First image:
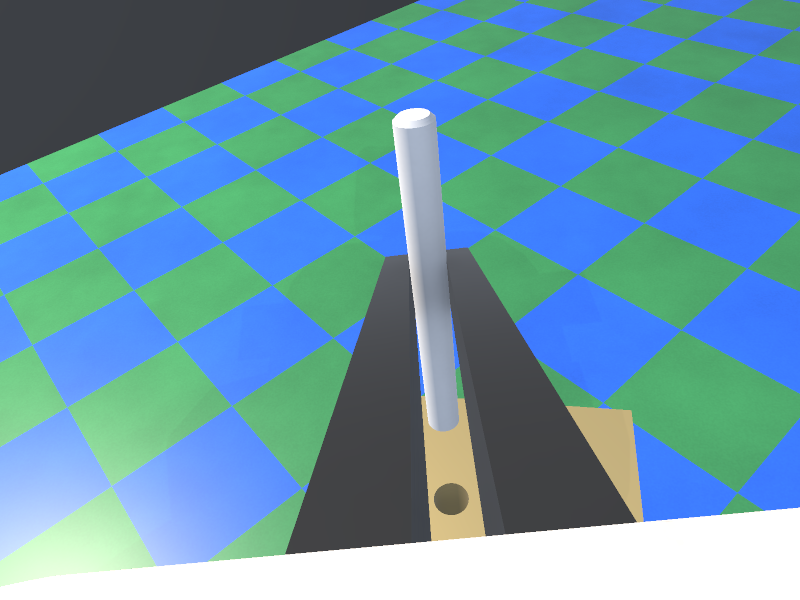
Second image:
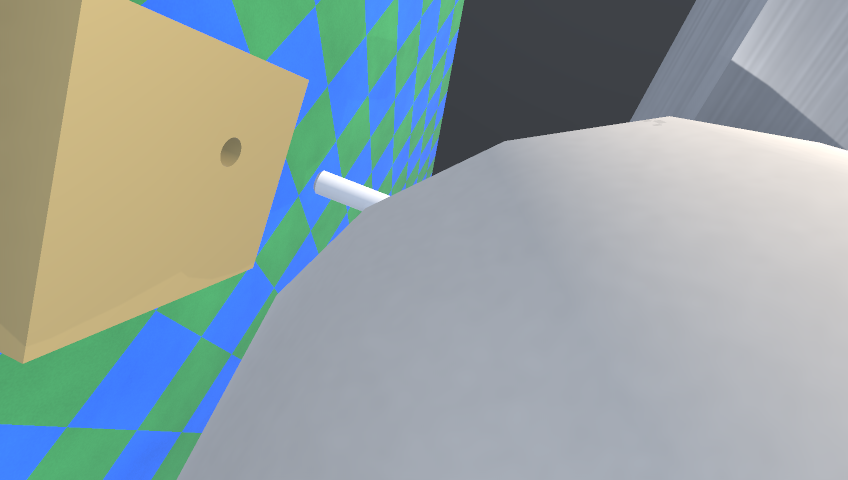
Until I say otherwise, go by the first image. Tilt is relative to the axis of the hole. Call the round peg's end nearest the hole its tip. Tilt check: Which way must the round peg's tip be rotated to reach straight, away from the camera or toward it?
The tip must be rotated 6° away from the camera.
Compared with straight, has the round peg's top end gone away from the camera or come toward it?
Away
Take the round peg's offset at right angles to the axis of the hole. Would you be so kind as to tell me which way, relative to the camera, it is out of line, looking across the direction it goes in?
Away from the camera
